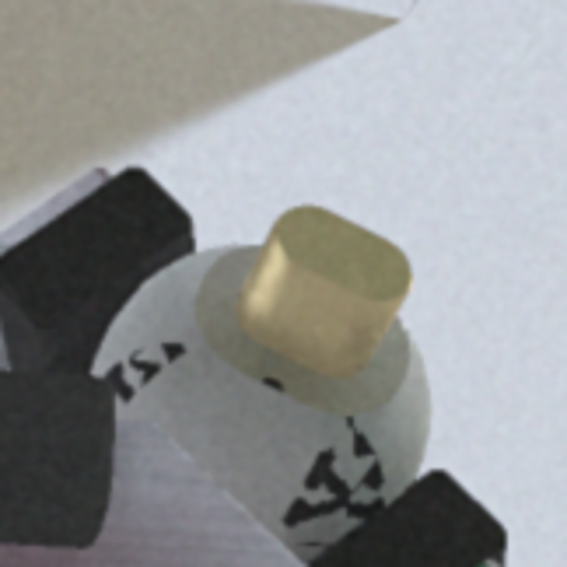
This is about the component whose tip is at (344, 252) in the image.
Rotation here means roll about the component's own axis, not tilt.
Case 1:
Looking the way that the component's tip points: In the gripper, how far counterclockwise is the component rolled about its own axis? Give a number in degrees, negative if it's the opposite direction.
-29
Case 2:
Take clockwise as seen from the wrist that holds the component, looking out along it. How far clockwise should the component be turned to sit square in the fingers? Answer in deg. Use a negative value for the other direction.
-29
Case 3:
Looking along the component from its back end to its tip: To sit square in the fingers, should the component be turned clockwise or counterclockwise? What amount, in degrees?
counterclockwise, 29°
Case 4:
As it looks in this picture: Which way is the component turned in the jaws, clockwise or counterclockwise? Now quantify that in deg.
counterclockwise, 29°
